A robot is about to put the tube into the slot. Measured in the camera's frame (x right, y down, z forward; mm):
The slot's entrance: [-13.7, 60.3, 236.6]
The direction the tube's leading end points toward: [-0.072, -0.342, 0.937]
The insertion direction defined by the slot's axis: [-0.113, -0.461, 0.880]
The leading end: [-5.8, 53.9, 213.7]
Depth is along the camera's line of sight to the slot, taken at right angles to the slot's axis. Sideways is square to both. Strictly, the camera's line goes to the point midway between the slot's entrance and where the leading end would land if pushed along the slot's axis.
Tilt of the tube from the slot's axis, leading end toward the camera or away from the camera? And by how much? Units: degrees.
8 degrees away
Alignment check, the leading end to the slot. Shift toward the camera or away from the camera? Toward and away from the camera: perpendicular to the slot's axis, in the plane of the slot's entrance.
away
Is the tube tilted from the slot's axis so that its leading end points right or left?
right
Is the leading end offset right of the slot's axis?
yes
